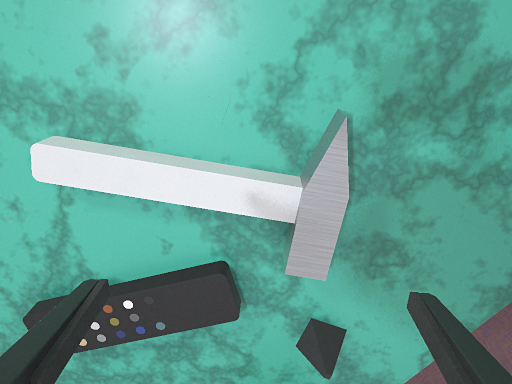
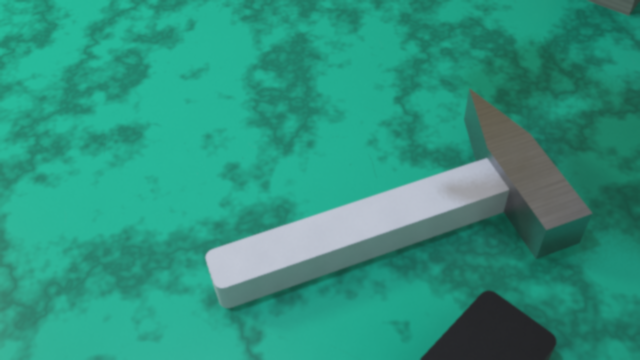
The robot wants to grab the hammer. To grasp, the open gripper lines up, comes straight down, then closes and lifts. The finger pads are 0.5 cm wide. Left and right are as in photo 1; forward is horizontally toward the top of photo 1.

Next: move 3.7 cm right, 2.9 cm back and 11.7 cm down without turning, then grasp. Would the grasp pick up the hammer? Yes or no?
No
